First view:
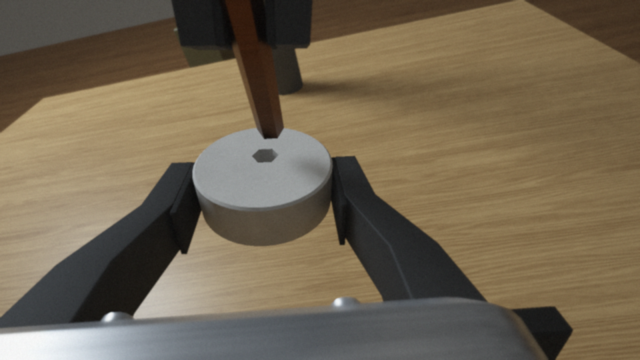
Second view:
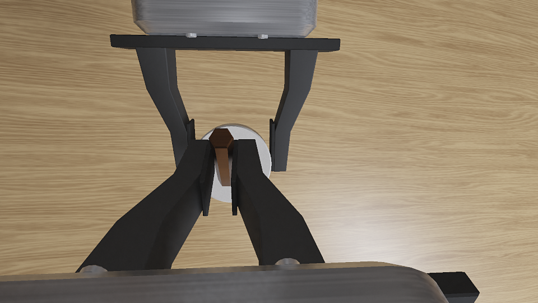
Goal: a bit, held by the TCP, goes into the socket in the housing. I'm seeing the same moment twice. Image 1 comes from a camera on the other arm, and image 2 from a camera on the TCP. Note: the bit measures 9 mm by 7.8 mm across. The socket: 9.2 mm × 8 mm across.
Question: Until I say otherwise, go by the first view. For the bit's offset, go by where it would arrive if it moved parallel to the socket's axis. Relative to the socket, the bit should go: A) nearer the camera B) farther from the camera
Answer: A
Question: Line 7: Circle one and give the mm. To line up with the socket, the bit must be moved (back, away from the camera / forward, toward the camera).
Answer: Forward, toward the camera, 3 mm
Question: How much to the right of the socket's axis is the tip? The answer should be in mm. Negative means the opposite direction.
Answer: 3
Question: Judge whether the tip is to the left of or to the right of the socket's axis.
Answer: right
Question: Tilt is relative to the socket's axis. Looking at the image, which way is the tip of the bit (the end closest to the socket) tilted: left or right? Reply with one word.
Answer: right
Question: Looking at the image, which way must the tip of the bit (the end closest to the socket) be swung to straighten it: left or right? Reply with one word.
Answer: left
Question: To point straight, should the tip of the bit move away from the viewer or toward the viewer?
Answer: toward
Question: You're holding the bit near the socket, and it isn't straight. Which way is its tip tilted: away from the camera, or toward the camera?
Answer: away
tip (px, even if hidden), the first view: (270, 129)
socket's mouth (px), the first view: (265, 155)
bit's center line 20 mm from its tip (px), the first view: (262, 93)
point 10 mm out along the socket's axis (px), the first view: (262, 130)
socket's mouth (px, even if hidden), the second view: (231, 170)
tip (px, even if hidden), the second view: (226, 179)
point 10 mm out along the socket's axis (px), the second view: (230, 174)
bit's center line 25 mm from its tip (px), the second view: (224, 166)
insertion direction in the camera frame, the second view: [-0.08, -0.16, 0.98]
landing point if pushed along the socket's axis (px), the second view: (227, 176)
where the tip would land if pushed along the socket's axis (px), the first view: (272, 150)
